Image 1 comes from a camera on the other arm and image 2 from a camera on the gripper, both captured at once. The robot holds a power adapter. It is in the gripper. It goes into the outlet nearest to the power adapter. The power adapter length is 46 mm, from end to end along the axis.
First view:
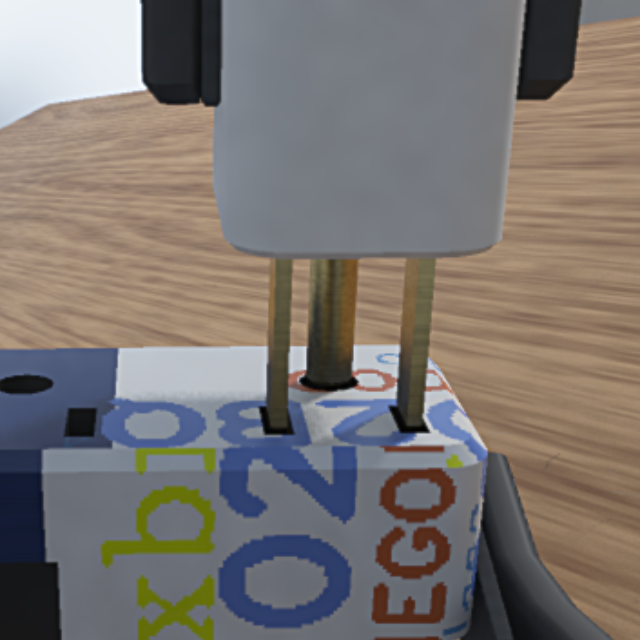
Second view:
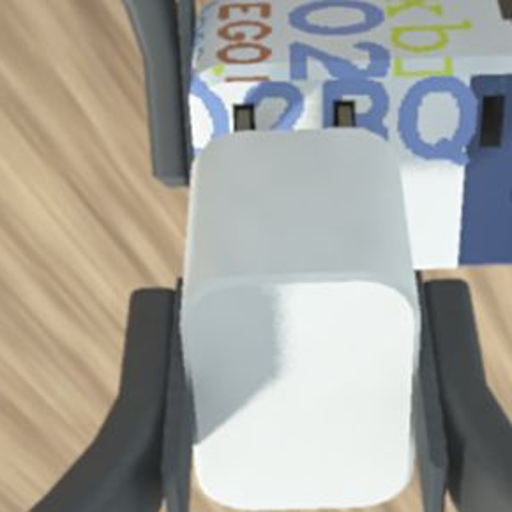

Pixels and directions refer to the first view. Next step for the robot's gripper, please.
It's lined up and straight, so guide it straight in.
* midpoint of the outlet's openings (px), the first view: (335, 401)
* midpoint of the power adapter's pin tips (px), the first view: (335, 399)
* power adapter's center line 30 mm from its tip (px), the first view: (351, 84)
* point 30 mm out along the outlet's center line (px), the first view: (351, 86)
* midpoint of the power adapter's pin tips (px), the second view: (295, 162)
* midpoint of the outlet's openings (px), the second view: (295, 162)
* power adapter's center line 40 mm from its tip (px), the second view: (301, 369)
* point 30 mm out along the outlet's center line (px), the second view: (299, 309)
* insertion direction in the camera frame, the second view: [-0.01, -0.67, 0.74]
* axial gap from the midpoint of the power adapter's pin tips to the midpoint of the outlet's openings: 0.2 mm
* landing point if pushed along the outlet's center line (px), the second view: (295, 162)
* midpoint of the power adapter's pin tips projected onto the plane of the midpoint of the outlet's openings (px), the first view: (335, 401)
